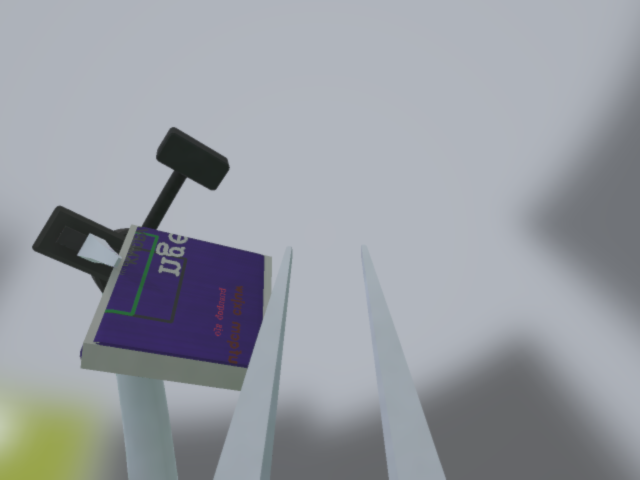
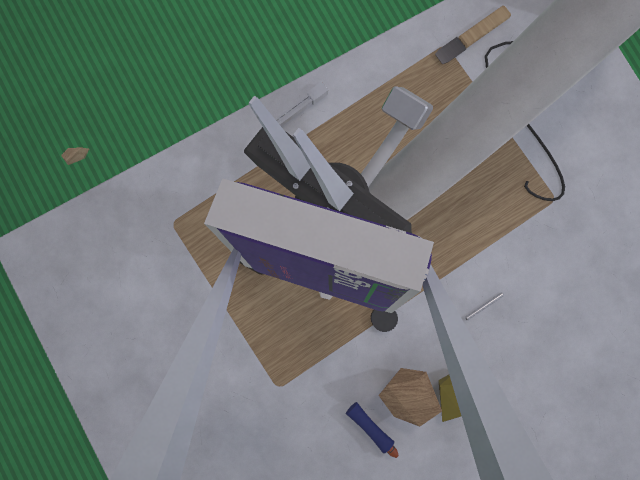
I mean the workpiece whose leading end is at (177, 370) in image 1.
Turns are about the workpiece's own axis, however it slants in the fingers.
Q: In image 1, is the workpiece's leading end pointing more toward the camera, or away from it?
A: toward
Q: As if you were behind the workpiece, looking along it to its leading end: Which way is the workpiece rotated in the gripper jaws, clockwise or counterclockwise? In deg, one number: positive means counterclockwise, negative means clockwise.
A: -19
